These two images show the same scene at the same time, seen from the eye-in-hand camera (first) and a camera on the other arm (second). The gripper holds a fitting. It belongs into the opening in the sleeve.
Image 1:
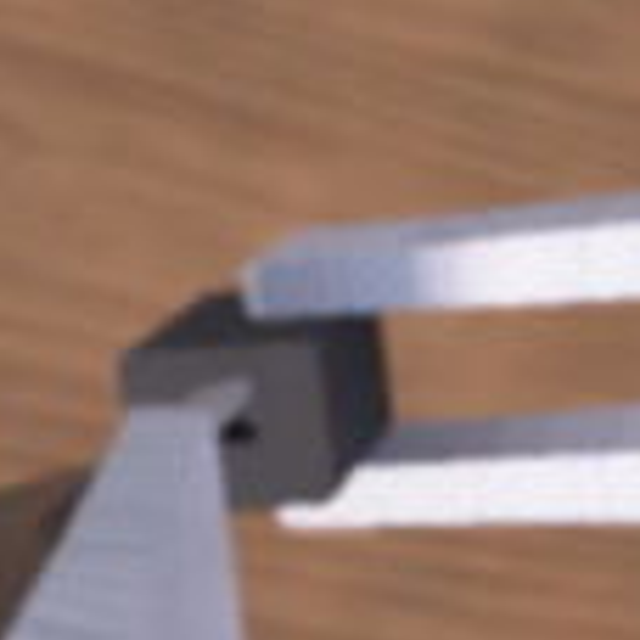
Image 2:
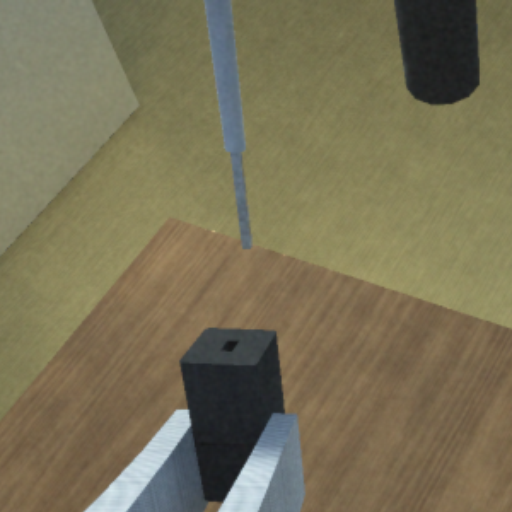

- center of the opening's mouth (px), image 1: (226, 430)
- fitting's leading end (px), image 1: (223, 392)
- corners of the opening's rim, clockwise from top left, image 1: (196, 420), (253, 417), (256, 440), (200, 444)
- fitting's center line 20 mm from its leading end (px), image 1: (148, 461)
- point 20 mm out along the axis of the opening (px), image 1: (160, 496)
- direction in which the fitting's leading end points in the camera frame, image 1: [0.01, -0.33, 0.94]
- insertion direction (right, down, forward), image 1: [0.01, -0.33, 0.94]
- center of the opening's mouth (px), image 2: (229, 345)
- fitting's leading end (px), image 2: (247, 245)
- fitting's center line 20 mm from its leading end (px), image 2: (229, 98)
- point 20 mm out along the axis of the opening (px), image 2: (212, 224)
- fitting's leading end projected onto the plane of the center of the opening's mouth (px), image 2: (261, 358)
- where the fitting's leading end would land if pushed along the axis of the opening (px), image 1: (279, 341)

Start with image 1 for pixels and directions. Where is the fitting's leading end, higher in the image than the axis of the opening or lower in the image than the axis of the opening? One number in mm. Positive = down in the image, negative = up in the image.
-6.8

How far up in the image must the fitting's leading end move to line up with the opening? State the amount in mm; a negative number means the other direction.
-6.8

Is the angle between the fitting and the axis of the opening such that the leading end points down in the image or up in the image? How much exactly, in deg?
0.0°

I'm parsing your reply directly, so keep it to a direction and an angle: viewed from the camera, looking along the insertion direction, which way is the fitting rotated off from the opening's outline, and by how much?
counterclockwise 12.1°

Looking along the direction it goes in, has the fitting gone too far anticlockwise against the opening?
Yes

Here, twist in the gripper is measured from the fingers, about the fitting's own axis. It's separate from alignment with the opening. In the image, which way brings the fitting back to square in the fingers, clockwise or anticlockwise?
clockwise

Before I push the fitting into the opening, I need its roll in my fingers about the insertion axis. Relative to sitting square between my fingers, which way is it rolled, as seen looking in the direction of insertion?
Counterclockwise

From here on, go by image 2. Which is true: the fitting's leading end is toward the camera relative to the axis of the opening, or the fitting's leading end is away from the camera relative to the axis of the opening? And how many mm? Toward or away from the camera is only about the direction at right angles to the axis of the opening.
6.6 mm toward

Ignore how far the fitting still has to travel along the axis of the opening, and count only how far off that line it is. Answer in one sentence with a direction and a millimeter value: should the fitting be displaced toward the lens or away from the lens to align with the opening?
It should be displaced 6.6 mm away from the lens.
